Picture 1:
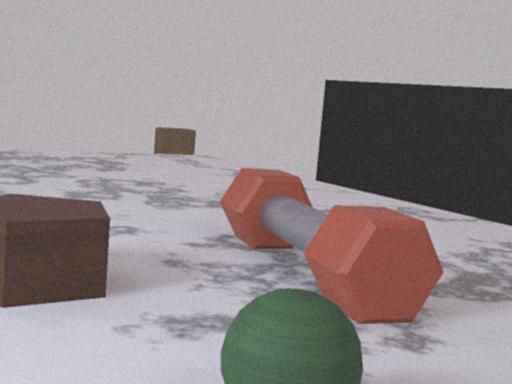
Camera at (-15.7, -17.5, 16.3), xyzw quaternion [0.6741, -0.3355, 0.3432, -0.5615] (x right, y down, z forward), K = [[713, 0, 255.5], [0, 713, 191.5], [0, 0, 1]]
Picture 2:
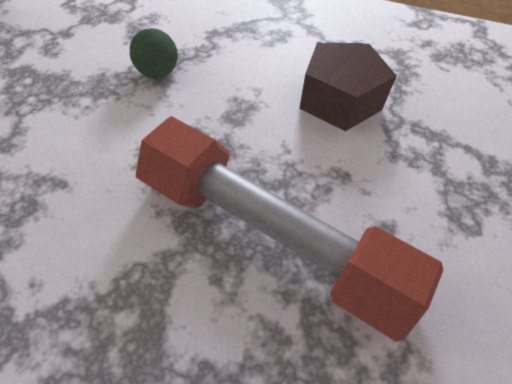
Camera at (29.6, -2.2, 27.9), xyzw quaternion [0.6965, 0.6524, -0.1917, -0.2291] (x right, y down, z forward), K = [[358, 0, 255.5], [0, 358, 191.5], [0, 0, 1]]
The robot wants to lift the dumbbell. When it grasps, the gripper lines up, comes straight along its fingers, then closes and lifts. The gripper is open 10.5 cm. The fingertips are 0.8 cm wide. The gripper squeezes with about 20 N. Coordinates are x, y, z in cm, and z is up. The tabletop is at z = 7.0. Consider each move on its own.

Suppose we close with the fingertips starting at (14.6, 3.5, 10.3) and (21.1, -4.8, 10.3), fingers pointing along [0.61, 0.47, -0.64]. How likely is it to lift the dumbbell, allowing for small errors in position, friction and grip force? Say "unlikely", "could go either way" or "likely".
unlikely

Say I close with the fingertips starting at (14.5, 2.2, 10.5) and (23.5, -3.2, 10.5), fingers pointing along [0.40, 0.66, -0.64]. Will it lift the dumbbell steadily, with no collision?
No.
